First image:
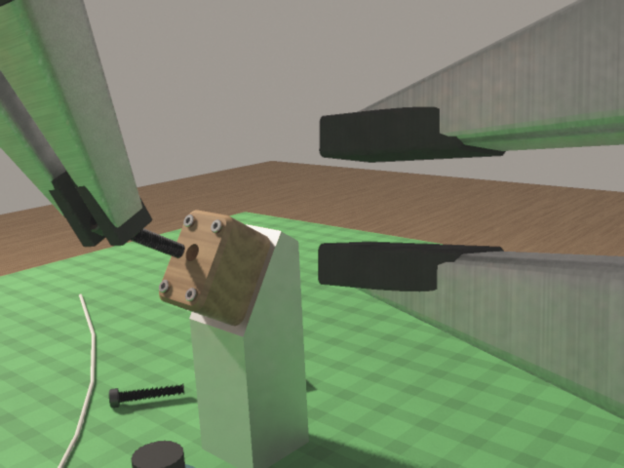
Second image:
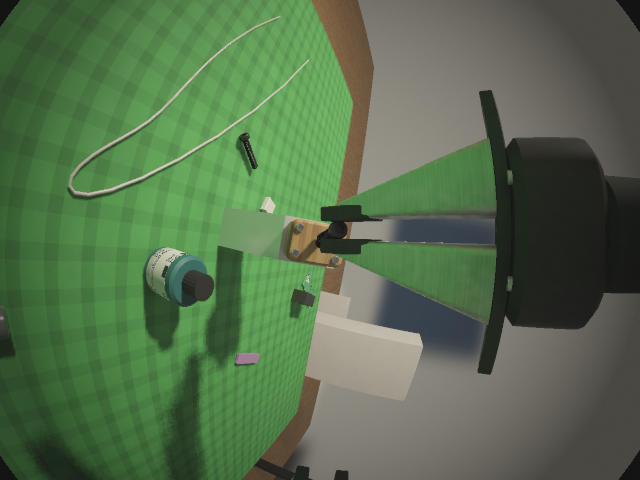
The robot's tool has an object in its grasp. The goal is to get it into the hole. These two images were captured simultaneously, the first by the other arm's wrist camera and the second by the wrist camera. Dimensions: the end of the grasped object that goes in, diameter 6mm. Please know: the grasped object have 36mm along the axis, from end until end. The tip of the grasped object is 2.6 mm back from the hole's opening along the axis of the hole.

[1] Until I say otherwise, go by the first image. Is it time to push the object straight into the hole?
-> Not yet. Swing the object's back end 2° toward the top of the picture and 7° nearer to the camera, pivoting on its leading end. Shift the object 1.4 mm toward the top of the picture and 3.3 mm nearer to the camera. Then slide it straight in.
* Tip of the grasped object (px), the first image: (180, 251)
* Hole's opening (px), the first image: (192, 252)
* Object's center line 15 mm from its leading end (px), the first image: (147, 238)
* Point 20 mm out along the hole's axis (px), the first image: (151, 234)
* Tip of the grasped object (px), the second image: (321, 237)
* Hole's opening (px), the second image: (320, 243)
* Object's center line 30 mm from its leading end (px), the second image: (335, 230)
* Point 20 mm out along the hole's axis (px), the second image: (329, 244)
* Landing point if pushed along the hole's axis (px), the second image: (320, 237)
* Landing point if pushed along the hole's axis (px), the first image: (185, 253)
